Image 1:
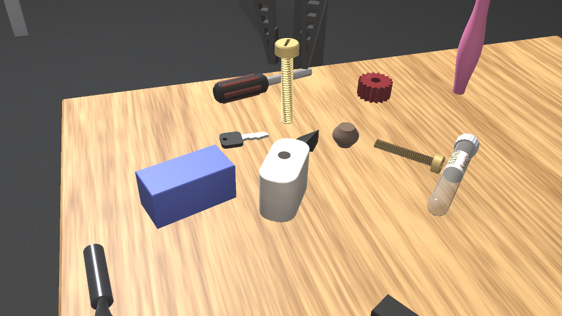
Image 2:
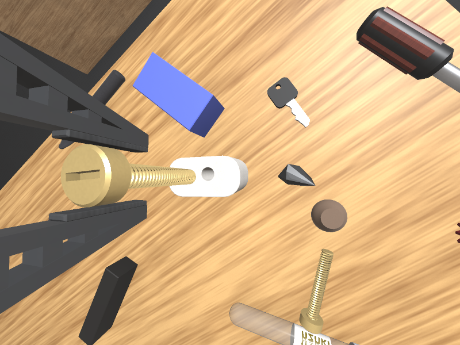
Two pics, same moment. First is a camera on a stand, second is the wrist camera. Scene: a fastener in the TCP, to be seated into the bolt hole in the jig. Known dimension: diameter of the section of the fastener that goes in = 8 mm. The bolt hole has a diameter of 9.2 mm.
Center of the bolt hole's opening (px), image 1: (284, 155)
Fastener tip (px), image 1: (287, 121)
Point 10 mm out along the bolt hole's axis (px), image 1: (284, 143)
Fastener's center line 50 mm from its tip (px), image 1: (287, 52)
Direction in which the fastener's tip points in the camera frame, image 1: [0.01, 0.80, 0.60]
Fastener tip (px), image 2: (189, 176)
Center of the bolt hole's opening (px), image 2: (207, 173)
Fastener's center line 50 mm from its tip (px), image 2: (106, 175)
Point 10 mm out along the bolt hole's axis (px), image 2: (202, 174)
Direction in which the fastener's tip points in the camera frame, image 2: [0.26, 0.03, 0.97]
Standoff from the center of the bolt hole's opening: 28.6 mm
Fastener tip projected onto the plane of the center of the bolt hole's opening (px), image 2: (208, 175)
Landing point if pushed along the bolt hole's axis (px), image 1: (285, 155)
